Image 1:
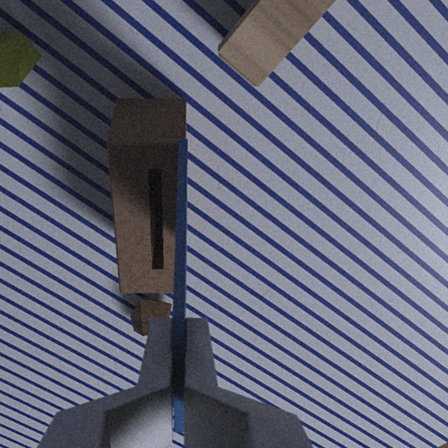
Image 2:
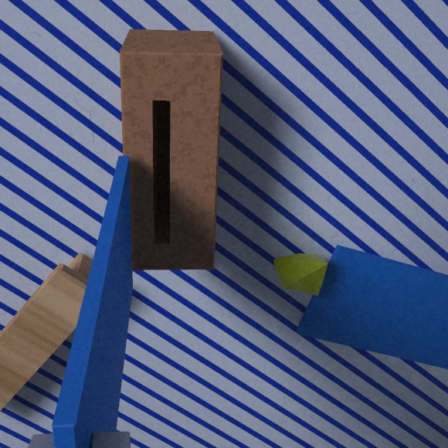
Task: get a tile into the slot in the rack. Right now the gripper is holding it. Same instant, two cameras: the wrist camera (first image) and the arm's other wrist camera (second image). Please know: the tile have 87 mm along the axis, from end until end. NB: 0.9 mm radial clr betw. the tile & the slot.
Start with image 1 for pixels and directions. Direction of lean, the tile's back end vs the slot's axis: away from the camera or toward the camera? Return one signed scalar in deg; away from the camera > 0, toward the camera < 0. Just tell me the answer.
0
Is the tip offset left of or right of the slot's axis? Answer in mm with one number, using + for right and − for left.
8.9
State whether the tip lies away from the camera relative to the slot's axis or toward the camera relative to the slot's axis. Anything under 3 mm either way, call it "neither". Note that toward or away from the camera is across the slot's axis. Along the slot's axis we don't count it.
Toward
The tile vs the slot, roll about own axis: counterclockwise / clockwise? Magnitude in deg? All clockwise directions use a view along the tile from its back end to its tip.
0°
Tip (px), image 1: x=183, y=194
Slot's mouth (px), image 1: x=156, y=222
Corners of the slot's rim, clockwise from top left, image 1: x=147, y=168, x=161, y=169, x=163, y=269, x=151, y=269
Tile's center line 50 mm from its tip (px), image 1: x=181, y=285
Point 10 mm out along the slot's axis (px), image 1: x=155, y=238
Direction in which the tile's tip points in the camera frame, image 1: [0.01, -0.67, 0.74]
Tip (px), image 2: x=126, y=224
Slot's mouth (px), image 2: x=161, y=176
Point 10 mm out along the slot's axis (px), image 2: x=160, y=191
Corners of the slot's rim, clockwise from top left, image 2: x=152, y=100, x=170, y=100, x=169, y=243, x=153, y=243
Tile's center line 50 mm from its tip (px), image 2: x=105, y=348
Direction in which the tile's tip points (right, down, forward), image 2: [-0.07, -0.39, 0.92]
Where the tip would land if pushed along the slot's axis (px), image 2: x=126, y=219
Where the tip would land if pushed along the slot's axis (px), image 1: x=183, y=190
